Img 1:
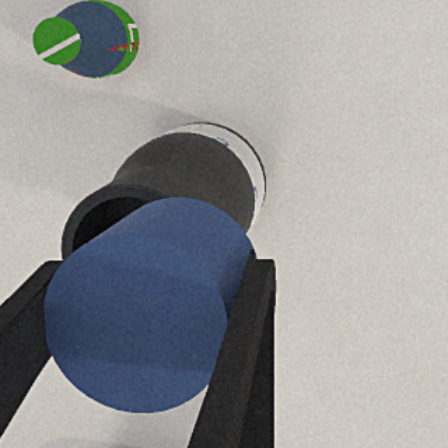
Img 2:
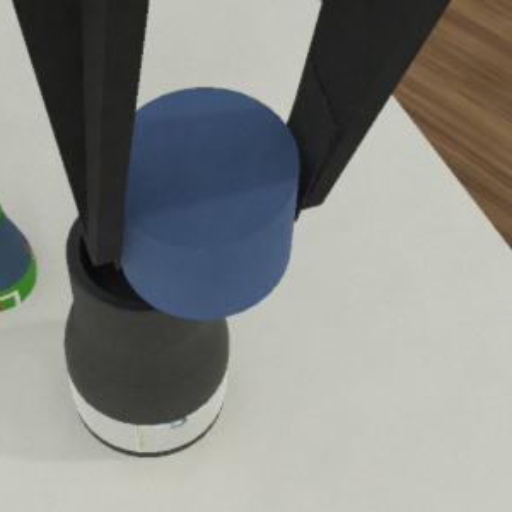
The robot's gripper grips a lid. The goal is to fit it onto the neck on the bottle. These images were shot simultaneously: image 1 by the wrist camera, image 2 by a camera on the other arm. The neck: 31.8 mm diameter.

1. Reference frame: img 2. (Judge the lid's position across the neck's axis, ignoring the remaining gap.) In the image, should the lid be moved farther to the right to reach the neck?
No
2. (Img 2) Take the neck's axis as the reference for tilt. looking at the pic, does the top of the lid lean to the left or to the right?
left
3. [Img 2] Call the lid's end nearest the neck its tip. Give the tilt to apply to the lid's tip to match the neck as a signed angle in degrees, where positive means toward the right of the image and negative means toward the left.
-2.9°
